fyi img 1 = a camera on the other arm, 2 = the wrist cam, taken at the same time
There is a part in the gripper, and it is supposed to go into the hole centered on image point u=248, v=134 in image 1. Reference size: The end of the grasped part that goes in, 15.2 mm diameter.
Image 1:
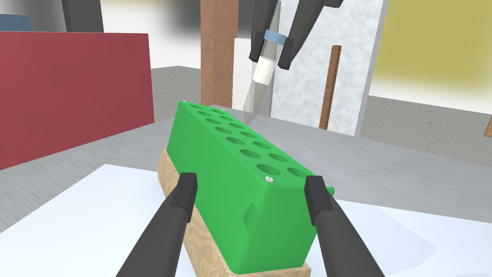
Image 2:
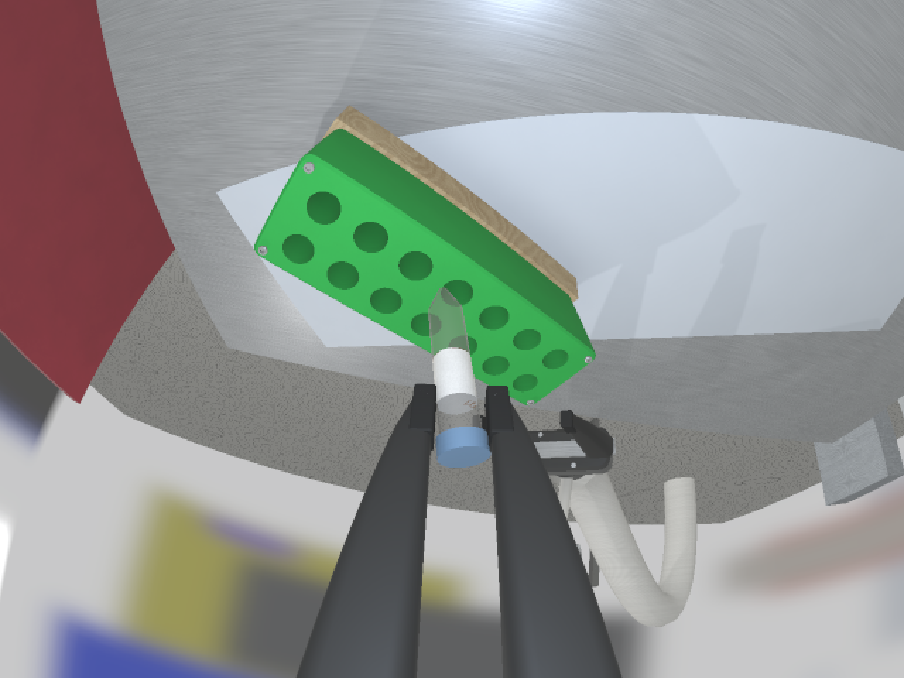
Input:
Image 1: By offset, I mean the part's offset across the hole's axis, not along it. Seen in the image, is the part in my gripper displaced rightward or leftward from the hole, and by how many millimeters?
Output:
Leftward, 4.5 mm
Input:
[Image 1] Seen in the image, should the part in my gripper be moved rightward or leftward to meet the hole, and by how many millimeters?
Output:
Rightward, 4.5 mm
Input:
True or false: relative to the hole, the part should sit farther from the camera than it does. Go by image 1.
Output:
False
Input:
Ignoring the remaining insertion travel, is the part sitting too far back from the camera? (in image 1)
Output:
Yes.
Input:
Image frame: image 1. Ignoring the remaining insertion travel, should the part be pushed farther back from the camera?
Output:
No.
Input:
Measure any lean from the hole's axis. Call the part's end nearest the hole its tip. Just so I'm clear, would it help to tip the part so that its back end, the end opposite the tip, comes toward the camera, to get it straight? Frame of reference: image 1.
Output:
No
